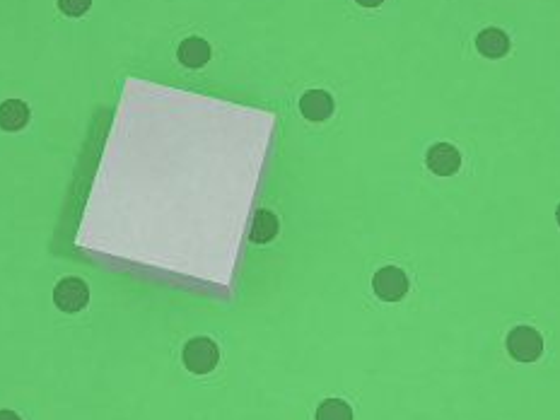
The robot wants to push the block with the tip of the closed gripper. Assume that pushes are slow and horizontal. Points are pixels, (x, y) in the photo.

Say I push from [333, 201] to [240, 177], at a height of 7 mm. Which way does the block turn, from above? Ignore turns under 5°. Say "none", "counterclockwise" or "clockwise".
counterclockwise

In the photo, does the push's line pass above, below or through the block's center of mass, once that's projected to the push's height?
Above it

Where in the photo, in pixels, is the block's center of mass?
[181, 194]
